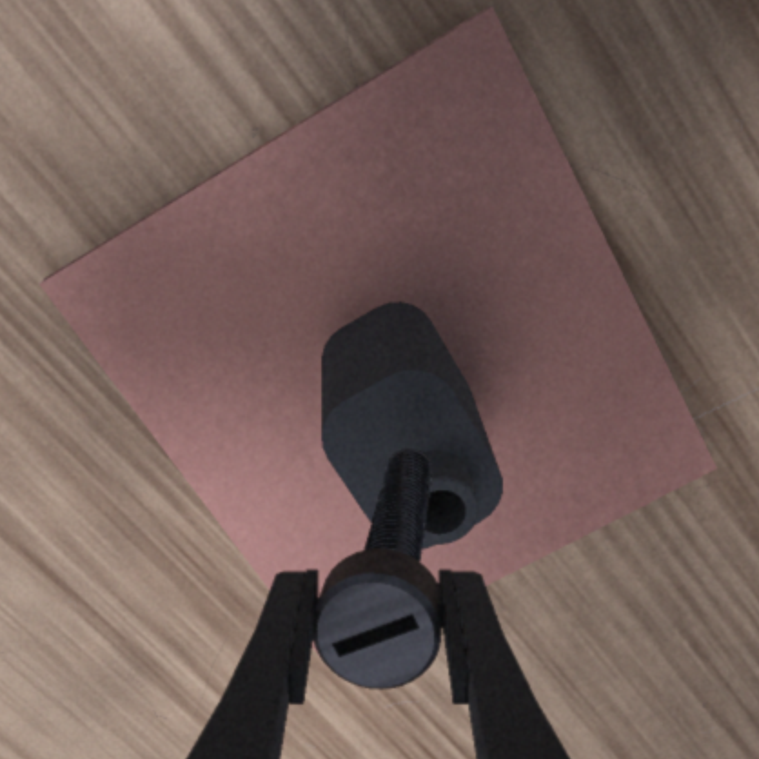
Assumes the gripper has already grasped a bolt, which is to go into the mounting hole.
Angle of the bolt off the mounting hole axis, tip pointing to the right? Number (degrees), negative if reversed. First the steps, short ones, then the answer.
Tip at (409, 469)
50 mm back along its center line: (379, 615)
If it were straight, that would be at (442, 654)
The difference has a component of 53.0 px to the left
At about 8.26 px/mm, that's 53.0 / 8.26 = 6.4 mm
Its rear end leans asin(6.4 / 50) = 7° that way, so its tip points to the right
Answer: 7

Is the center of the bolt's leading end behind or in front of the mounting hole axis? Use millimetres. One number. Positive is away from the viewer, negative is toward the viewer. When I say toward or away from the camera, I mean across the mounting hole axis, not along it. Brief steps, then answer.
Tip at (409, 469), mounting hole at (440, 512)
Gap along the axis ≈ 6.4 mm
Pushed straight in, it lands at (406, 453)
Its miss has a component of 64.8 px toward the viewer
Scale that way ≈ 5.01 px/mm
Offset = 64.8 / 5.01 = 12.9 mm
Answer: -12.9

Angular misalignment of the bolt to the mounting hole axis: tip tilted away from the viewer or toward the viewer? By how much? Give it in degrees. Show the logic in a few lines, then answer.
Tip at (409, 469)
50 mm back along its center line: (379, 615)
If it were straight, that would be at (442, 654)
The difference has a component of 45.9 px toward the viewer
At about 6.82 px/mm, that's 45.9 / 6.82 = 6.7 mm
Its rear end leans asin(6.7 / 50) = 8° that way, so its tip points away from the viewer
Answer: away, 8°

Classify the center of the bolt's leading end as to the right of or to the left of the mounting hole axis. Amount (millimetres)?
left, 3.8 mm
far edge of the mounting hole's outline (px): (445, 533)
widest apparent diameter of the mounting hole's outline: 51 px
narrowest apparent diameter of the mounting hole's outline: 44 px
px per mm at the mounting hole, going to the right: 5.6
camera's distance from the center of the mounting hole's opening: 17.8 cm
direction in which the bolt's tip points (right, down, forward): [0.10, -0.30, 0.95]
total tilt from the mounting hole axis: 11°
